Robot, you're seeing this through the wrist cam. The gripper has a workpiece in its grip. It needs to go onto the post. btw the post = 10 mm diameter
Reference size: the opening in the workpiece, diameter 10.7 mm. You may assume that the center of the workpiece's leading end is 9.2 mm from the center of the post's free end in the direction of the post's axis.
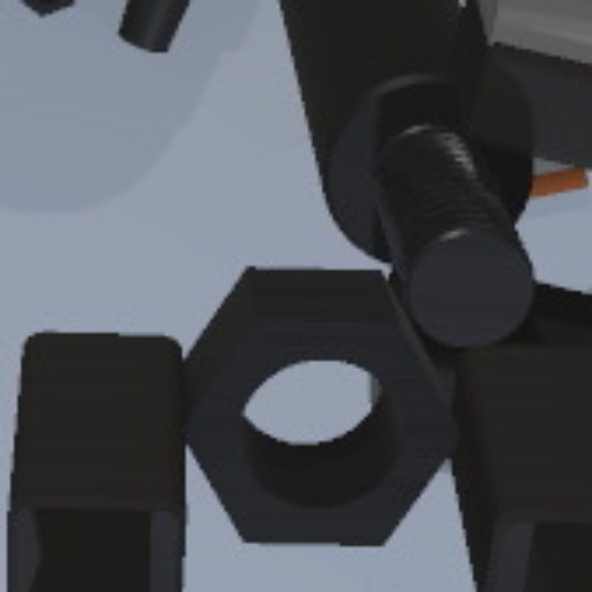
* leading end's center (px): (307, 373)
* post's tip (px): (471, 290)
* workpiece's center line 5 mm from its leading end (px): (315, 408)
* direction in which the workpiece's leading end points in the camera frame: [-0.02, -0.24, 0.97]
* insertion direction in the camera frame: [0.00, -0.26, 0.97]
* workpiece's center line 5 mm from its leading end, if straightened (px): (313, 410)
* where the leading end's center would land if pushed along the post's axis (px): (296, 312)
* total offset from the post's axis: 1.3 cm
